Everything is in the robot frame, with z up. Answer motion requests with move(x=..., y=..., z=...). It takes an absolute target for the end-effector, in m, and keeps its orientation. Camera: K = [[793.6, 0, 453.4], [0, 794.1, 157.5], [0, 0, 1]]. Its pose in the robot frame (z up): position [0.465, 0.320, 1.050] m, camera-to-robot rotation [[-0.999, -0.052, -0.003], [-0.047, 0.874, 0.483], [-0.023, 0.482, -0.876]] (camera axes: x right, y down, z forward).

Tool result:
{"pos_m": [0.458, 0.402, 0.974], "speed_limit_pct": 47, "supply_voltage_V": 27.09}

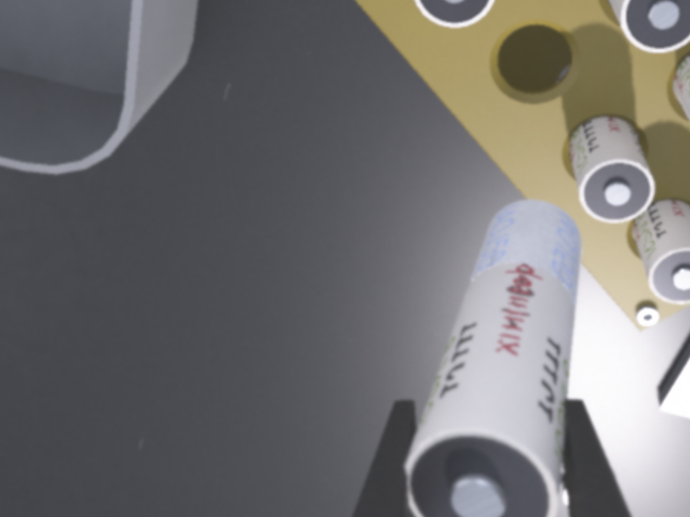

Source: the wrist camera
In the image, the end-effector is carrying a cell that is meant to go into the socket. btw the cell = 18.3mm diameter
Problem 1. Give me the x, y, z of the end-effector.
[0.458, 0.402, 0.974]
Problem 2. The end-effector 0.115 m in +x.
move(x=0.573, y=0.402, z=0.974)
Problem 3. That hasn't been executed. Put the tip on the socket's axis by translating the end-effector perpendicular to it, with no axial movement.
move(x=0.455, y=0.391, z=0.974)
